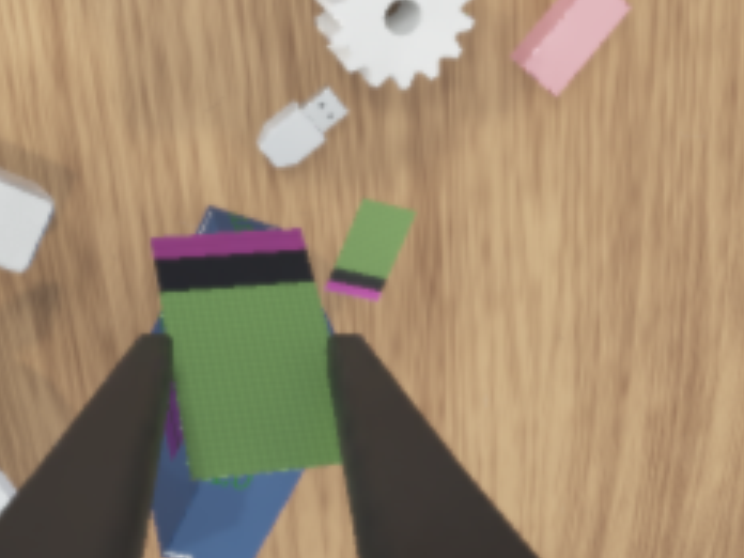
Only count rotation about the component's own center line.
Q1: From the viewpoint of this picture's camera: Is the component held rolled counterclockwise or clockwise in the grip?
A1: clockwise
